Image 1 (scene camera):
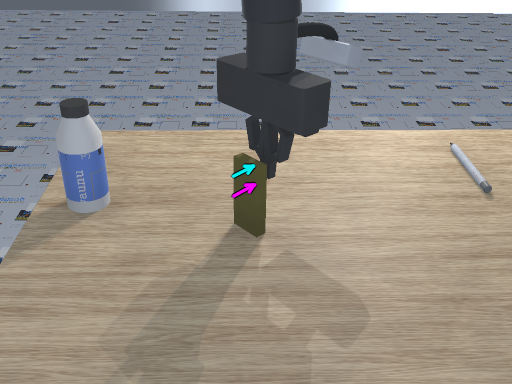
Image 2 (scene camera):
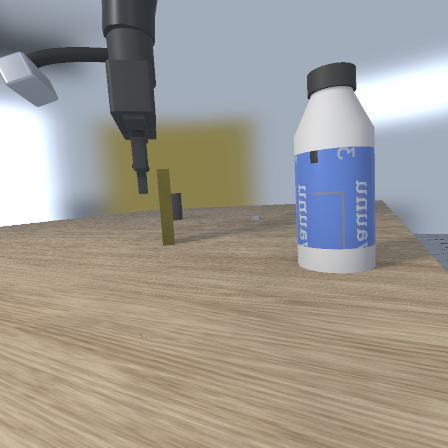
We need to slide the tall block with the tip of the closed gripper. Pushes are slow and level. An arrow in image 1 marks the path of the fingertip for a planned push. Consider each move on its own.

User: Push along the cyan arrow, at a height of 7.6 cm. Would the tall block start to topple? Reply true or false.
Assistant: true

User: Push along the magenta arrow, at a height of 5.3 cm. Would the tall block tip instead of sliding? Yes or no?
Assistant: Yes
